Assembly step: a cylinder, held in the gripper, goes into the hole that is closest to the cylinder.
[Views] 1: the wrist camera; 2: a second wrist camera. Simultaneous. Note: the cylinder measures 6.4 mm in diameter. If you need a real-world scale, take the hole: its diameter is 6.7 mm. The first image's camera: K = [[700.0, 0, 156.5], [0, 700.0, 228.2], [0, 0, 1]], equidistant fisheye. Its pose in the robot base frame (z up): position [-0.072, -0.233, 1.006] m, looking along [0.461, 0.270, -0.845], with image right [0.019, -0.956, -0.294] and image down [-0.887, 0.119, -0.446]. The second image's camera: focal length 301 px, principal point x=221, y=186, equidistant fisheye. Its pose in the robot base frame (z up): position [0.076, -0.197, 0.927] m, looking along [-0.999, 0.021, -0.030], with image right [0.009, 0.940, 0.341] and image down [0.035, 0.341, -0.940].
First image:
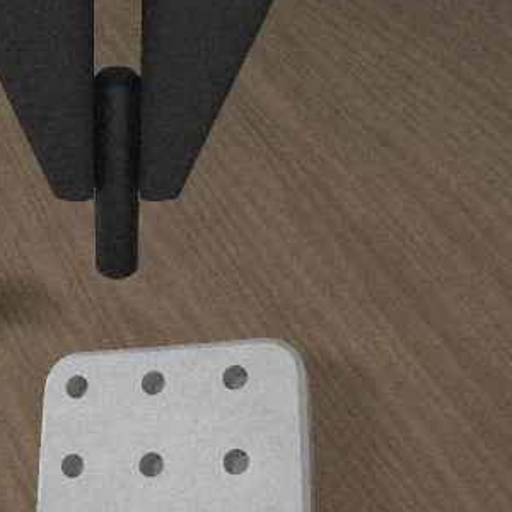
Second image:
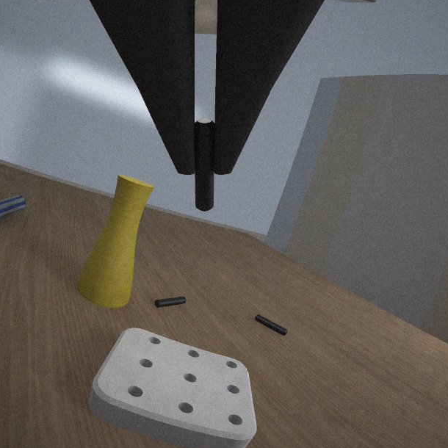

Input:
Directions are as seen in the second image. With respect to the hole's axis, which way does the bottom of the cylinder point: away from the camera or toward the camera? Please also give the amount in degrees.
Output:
31.3 deg away
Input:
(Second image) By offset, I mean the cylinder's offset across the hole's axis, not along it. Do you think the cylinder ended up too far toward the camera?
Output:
No
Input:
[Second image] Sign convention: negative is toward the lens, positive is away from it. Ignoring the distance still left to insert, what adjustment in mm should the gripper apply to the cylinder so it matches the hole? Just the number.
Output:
-5.4
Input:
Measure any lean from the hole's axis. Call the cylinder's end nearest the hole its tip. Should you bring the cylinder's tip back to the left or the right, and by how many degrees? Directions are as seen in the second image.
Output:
The left, 16.3°
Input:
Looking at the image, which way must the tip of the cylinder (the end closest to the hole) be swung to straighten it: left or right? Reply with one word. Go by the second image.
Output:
left
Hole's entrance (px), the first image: x=234, y=377
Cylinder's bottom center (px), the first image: x=116, y=271
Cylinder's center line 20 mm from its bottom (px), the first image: x=116, y=153
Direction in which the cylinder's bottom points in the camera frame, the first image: [-0.03, 0.85, 0.53]
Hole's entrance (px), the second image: x=135, y=391
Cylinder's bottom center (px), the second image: x=204, y=207
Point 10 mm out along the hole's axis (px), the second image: x=140, y=375
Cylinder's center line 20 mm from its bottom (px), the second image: x=204, y=156
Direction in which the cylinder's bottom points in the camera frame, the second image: [-0.03, 0.85, 0.53]
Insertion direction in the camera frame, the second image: [-0.34, 0.94, 0.03]
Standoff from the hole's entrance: 83.7 mm
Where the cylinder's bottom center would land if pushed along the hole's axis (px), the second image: x=141, y=385
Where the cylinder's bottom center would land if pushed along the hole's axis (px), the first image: x=228, y=397
